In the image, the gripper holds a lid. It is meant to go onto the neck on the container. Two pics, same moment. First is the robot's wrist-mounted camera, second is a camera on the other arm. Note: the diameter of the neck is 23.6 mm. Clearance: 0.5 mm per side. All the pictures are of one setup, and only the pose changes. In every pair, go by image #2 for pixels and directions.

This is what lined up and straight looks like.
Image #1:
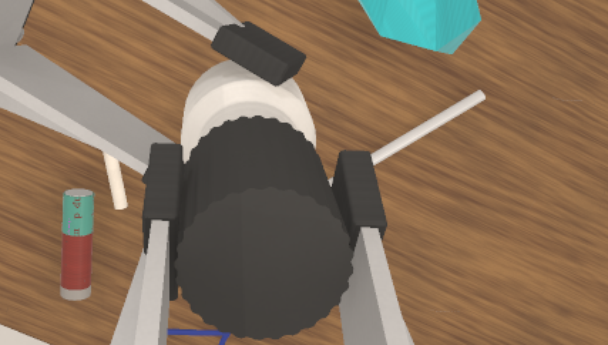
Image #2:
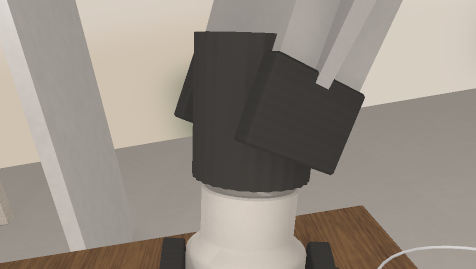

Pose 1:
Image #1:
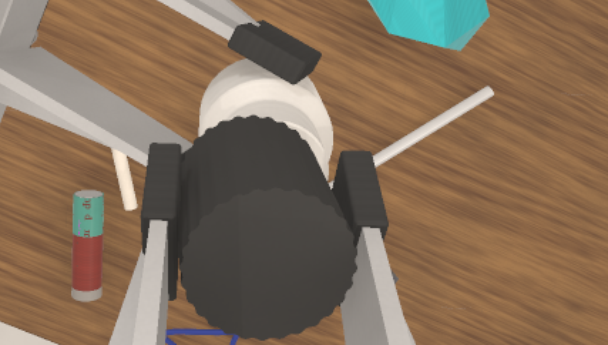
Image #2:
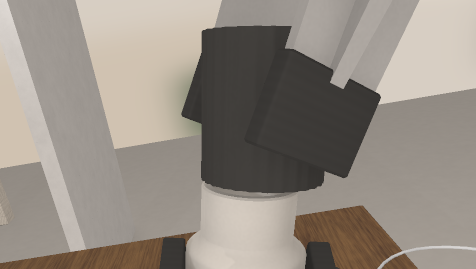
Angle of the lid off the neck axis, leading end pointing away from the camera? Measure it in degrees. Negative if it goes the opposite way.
-3

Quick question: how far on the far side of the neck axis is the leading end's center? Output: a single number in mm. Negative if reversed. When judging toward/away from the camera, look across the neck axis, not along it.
-4.1

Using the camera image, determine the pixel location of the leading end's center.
(261, 178)

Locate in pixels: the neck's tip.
(249, 184)

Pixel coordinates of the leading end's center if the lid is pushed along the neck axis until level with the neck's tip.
(260, 190)

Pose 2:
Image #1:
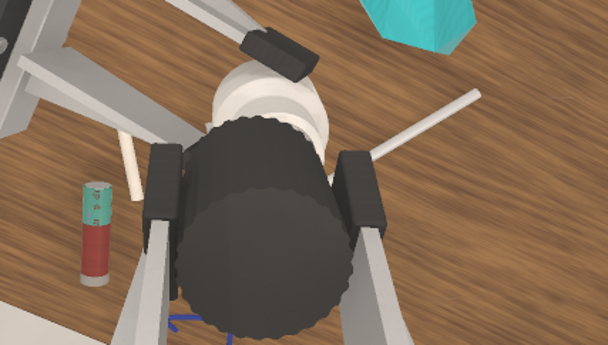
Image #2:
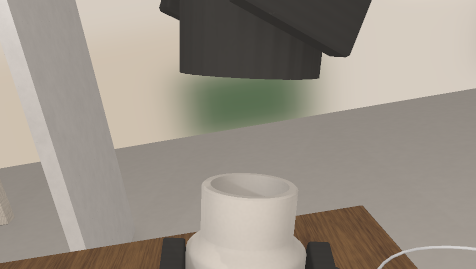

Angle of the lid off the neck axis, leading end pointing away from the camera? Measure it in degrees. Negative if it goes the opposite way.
0

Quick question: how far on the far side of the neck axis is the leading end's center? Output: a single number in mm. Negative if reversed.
-9.5

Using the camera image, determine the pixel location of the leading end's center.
(248, 74)

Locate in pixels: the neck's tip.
(249, 184)

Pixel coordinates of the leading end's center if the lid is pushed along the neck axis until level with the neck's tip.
(241, 195)

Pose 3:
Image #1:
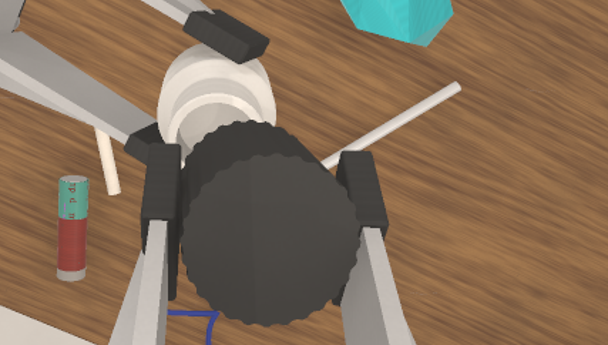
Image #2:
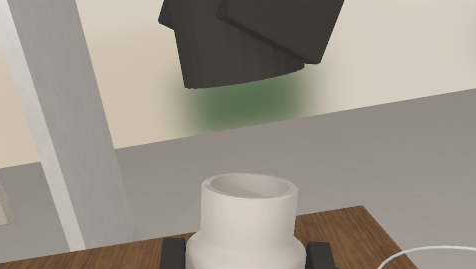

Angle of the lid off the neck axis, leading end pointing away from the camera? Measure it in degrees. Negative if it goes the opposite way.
3

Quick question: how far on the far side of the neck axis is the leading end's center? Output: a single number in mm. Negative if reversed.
5.3

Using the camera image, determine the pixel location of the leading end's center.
(243, 76)

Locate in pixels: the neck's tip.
(249, 184)

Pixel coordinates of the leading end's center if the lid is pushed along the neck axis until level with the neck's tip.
(238, 178)

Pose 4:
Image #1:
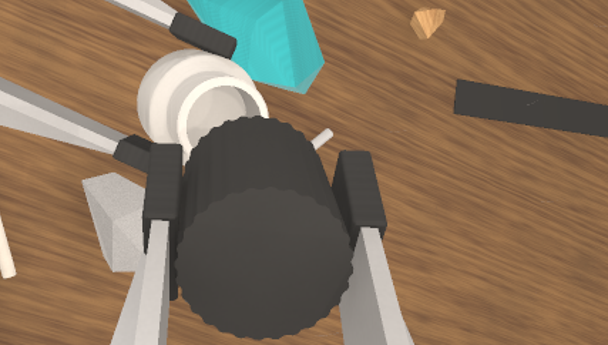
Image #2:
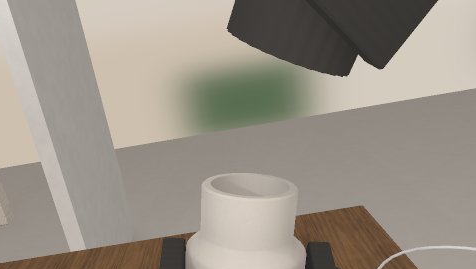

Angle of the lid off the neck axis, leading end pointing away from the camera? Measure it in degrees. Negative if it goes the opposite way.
9

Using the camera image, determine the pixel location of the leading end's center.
(288, 50)

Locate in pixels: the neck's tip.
(249, 184)

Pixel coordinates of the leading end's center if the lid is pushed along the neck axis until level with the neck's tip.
(276, 186)
